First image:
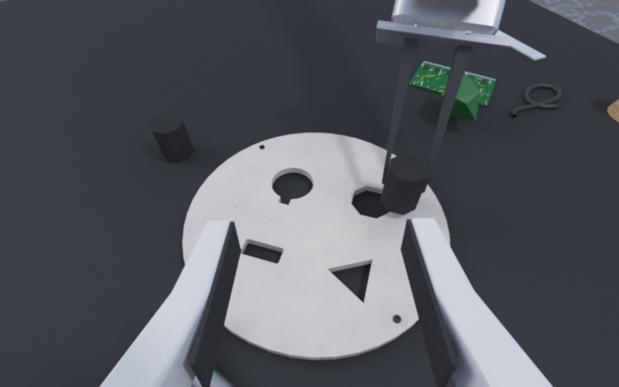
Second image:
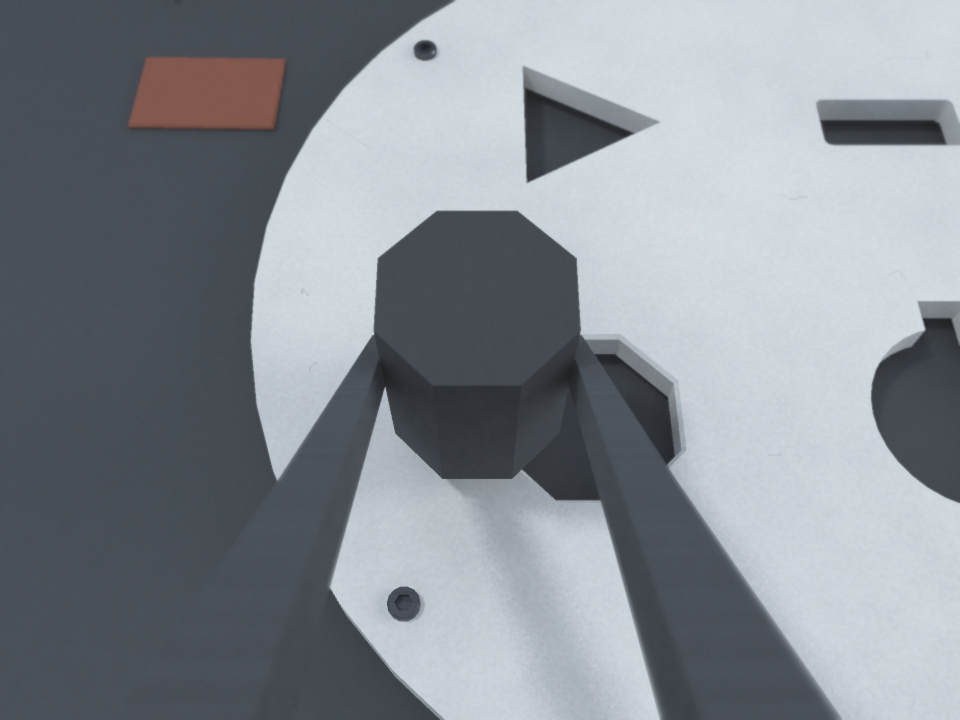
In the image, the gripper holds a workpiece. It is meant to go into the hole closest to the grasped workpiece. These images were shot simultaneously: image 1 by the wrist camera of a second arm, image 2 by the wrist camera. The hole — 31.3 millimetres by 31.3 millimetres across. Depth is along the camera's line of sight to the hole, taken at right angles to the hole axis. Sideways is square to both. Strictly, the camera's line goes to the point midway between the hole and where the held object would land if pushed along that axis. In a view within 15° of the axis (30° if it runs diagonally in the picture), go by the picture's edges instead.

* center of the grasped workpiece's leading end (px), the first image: (398, 200)
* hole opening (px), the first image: (371, 201)
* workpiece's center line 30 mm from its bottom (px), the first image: (407, 173)
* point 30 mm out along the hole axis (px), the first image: (377, 175)
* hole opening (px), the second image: (589, 414)
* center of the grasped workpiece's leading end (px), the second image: (477, 402)
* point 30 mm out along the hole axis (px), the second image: (611, 325)
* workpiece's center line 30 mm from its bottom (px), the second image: (477, 313)
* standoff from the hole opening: 6.9 mm
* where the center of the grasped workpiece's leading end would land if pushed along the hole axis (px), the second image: (477, 419)
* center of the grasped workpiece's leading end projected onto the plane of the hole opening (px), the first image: (396, 205)
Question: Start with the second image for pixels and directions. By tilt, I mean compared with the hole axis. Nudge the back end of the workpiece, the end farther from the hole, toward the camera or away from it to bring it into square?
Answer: Away from it
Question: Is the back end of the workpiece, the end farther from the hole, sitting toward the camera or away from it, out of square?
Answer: Toward the camera
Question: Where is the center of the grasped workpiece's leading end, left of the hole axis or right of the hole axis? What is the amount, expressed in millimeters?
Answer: left, 19.3 mm
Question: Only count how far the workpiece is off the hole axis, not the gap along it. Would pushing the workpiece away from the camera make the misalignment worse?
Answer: No
